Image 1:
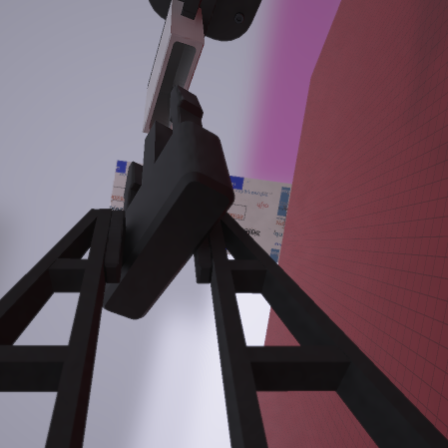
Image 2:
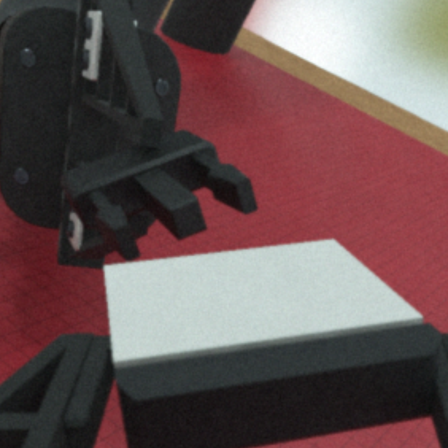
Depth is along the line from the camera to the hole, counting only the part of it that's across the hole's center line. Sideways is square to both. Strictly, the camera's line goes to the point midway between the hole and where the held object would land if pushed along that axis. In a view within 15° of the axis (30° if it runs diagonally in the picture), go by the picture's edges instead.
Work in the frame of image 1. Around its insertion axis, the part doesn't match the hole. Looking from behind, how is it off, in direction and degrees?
Clockwise by 13°

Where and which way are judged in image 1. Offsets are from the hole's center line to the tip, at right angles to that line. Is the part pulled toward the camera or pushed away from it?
pulled

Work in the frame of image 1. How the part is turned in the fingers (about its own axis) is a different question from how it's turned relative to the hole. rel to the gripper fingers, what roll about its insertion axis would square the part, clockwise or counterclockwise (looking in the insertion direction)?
counterclockwise

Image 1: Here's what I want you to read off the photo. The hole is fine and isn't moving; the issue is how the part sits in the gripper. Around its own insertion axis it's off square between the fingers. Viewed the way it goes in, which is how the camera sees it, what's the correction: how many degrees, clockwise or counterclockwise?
28 degrees counterclockwise

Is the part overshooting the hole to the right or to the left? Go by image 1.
left

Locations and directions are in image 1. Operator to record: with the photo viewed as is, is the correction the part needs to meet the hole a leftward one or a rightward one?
Rightward

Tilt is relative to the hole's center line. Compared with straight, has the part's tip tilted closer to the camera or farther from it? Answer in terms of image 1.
Farther from the camera.

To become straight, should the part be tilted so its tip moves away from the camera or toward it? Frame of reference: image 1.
It should be tilted so its tip moves toward the camera.

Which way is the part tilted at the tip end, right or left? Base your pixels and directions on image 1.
Left
